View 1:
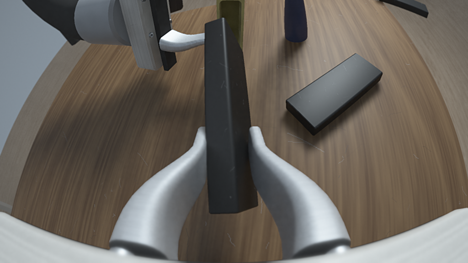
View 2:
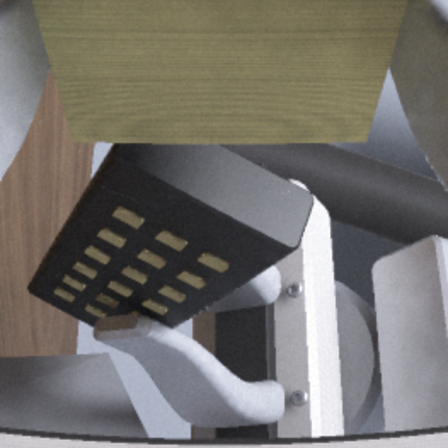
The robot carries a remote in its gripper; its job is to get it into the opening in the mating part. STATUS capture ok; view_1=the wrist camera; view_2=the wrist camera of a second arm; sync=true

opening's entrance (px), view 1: (230, 25)
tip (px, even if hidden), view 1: (225, 38)
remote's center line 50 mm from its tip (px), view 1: (230, 117)
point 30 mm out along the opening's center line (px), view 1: (230, 45)
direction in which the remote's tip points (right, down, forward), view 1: [-0.07, -0.95, 0.30]
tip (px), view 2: (218, 176)
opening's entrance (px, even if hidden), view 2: (219, 89)
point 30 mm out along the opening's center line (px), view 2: (219, 184)
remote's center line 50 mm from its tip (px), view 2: (135, 260)
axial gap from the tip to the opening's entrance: 21 mm
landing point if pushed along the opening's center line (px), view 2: (218, 107)
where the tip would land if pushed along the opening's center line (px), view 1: (225, 25)
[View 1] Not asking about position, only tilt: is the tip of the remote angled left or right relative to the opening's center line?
left
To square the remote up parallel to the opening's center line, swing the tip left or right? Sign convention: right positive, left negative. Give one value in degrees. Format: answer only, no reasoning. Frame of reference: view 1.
4
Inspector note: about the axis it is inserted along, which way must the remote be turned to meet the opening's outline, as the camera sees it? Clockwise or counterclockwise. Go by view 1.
clockwise
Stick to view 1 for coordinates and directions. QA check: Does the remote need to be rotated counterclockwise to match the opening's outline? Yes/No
No
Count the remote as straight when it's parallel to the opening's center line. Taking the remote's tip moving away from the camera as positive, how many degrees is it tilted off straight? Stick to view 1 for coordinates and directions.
-21°
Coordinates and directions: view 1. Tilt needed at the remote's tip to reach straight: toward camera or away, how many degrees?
Away, 21°
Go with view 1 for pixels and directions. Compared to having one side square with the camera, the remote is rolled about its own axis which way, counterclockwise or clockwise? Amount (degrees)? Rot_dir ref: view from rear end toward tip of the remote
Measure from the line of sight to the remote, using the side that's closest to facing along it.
counterclockwise, 18°
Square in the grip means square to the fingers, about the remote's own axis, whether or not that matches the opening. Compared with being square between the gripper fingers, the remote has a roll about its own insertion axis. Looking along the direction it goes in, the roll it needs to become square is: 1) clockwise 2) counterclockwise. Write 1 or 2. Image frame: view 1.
1
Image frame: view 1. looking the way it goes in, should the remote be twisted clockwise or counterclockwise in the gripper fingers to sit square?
clockwise
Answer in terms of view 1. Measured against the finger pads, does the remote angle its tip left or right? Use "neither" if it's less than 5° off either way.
neither
